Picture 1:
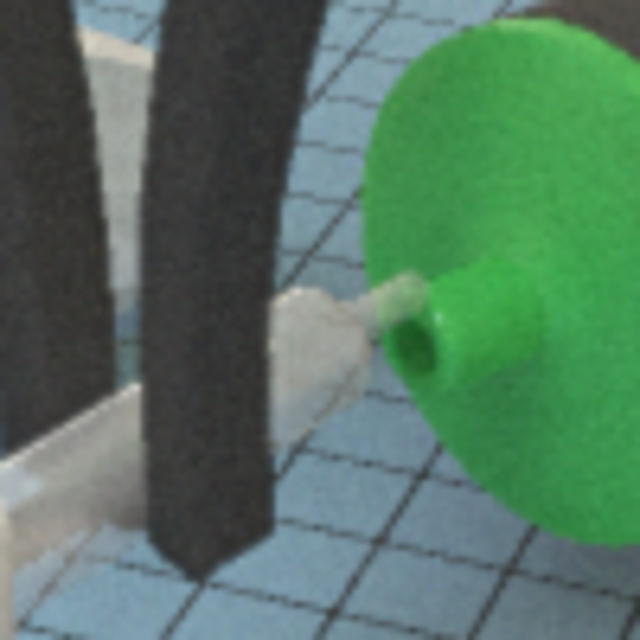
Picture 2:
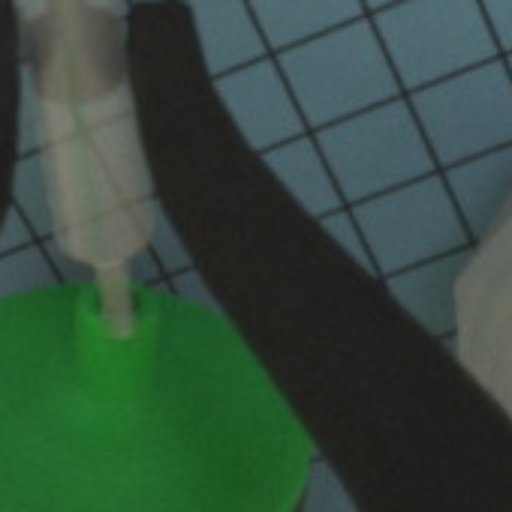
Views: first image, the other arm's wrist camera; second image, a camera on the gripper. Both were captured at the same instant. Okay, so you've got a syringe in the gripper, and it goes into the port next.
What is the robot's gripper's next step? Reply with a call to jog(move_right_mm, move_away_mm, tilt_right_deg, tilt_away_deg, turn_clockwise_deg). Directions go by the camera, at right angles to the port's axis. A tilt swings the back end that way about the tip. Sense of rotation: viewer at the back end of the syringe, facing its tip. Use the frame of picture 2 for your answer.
jog(-0.6, 5.6, 11, 2, 0)
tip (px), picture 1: (415, 288)
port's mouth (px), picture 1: (415, 347)
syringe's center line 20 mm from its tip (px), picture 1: (264, 383)
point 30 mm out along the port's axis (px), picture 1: (130, 469)
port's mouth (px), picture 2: (118, 300)
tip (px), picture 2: (121, 330)
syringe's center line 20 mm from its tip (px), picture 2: (95, 176)
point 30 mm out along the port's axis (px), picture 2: (136, 64)
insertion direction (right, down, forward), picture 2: [-0.03, 0.90, 0.44]
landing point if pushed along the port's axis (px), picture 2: (121, 333)
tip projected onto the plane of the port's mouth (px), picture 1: (418, 287)
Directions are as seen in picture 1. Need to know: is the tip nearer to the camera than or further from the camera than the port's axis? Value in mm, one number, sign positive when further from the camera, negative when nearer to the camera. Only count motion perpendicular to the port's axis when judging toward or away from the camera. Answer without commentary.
-3.5
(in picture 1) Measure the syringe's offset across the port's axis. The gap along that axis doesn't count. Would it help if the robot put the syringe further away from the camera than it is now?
Yes
